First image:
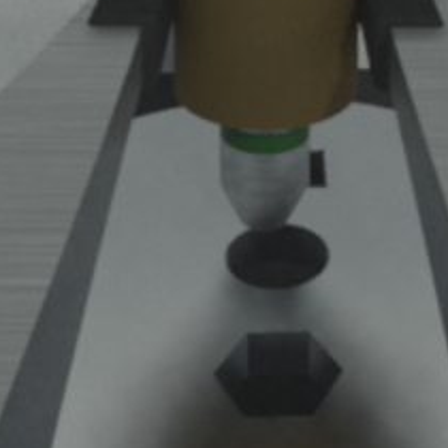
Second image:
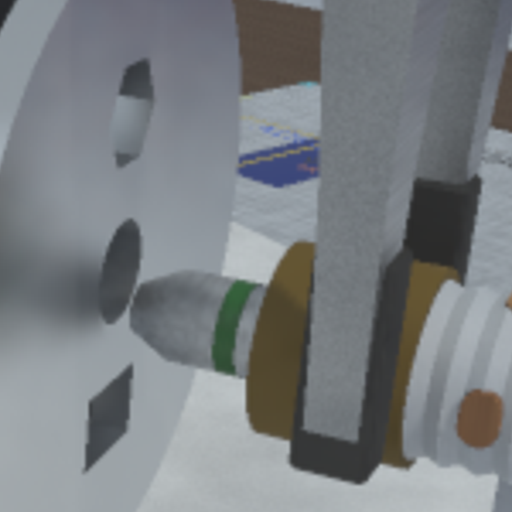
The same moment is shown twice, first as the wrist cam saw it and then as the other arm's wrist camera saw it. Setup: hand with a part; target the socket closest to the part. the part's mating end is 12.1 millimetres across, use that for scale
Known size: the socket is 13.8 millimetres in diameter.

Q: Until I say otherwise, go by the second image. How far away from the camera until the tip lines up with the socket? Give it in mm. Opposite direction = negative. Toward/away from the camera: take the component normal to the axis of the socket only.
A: -3
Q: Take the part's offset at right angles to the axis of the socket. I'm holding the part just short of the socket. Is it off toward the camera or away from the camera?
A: It's off away from the camera.
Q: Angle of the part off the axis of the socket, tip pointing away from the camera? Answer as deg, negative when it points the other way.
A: 1.6
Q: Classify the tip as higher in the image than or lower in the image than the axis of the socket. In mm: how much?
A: Lower, 4 mm
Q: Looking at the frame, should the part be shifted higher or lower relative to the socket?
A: Higher
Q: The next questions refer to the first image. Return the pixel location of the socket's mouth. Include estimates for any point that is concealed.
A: [277, 254]
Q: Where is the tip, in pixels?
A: [264, 216]
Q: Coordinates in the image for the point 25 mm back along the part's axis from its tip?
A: [266, 40]
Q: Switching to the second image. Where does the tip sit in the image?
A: [139, 307]
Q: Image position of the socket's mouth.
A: [120, 271]
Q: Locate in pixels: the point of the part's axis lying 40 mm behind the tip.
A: [453, 375]
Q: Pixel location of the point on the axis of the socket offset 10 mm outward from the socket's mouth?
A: [194, 286]
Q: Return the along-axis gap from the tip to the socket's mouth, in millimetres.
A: 2 mm
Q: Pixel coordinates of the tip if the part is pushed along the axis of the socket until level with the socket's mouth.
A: [123, 303]
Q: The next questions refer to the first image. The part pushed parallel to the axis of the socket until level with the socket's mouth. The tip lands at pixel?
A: [264, 232]
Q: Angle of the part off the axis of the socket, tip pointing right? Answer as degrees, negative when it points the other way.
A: -1.5
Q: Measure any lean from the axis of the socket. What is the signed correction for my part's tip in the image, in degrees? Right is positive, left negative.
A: 1.5°
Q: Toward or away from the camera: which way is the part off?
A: Away from the camera
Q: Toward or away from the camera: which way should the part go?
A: Toward the camera
